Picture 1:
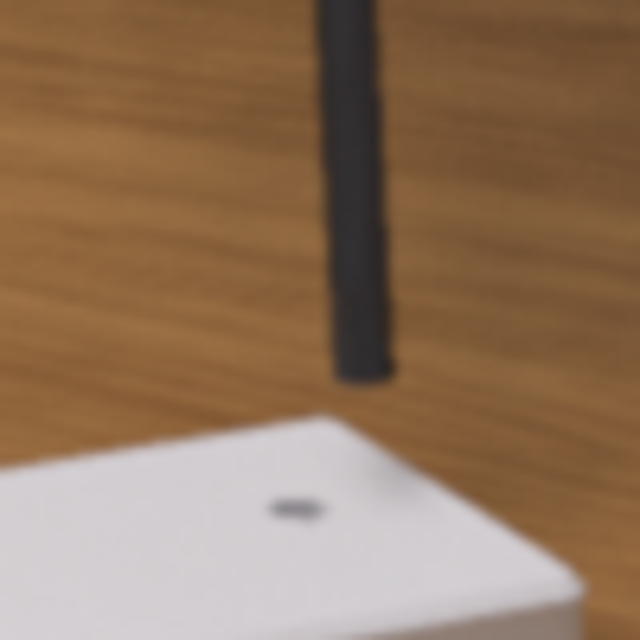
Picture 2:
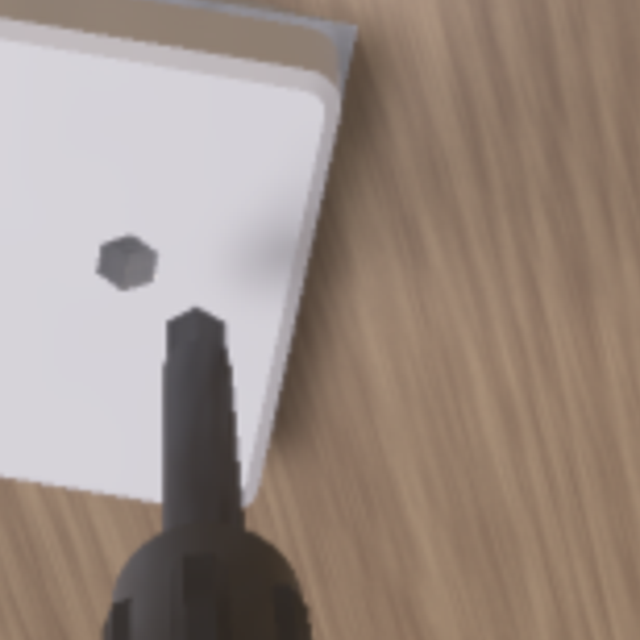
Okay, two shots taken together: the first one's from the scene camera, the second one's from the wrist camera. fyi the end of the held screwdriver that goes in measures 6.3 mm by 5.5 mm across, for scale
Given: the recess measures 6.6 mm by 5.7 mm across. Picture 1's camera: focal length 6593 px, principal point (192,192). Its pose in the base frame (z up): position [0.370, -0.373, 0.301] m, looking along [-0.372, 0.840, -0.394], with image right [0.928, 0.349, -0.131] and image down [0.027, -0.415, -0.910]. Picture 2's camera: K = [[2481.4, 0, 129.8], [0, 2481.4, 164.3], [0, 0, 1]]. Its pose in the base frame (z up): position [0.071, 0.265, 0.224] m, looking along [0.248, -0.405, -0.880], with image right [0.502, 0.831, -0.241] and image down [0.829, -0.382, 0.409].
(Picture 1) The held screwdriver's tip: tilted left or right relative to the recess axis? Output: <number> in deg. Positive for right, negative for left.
5

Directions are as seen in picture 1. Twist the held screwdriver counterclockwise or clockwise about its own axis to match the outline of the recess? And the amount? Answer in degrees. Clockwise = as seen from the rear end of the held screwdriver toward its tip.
Clockwise, 8 deg

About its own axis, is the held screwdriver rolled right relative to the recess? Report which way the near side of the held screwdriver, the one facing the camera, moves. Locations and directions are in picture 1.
Yes

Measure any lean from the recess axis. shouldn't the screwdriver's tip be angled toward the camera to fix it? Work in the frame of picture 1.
no

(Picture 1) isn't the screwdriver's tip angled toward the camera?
yes

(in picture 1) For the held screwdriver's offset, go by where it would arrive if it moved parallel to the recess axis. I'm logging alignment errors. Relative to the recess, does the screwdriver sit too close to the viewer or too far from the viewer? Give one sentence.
It sits too far from the viewer.

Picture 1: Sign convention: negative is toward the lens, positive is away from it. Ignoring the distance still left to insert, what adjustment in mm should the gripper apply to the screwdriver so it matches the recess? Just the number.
-3.9

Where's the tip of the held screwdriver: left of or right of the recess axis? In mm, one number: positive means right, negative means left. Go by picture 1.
6.0

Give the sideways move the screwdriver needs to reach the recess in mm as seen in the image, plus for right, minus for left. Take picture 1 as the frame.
-6.0 mm
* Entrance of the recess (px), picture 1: (298,509)
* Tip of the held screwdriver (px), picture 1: (364,382)
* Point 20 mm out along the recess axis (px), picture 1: (305,317)
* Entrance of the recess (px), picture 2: (127,263)
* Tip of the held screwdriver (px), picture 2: (195,336)
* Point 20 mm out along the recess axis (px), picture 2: (113,369)
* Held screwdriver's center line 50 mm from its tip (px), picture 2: (205,558)
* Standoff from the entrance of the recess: 12.1 mm
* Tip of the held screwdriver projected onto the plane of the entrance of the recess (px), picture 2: (200,272)
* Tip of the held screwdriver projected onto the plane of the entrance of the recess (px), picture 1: (359,497)
